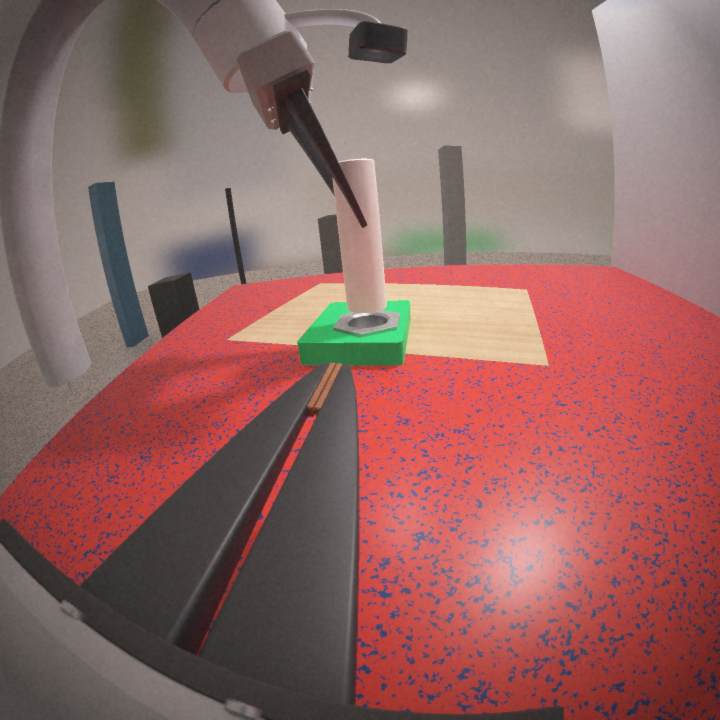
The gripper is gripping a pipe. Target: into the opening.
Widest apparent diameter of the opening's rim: 40 px
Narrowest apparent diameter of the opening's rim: 14 px
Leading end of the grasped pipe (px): [366, 306]
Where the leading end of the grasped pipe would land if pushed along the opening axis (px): [368, 319]
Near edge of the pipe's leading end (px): [367, 312]
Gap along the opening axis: 12.1 mm
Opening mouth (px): [367, 319]
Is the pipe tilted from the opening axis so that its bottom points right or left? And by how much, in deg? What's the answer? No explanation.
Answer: 0°
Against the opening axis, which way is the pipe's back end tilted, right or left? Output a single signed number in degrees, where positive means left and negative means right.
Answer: 0
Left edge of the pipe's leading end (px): [347, 308]
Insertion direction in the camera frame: [0.09, 0.89, 0.45]
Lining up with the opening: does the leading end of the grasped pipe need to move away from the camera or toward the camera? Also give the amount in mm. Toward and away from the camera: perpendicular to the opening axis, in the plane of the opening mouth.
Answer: Unclear from this view: somewhere between 2.0 mm toward and 9.0 mm away. I'd look again from closer, or from another side.
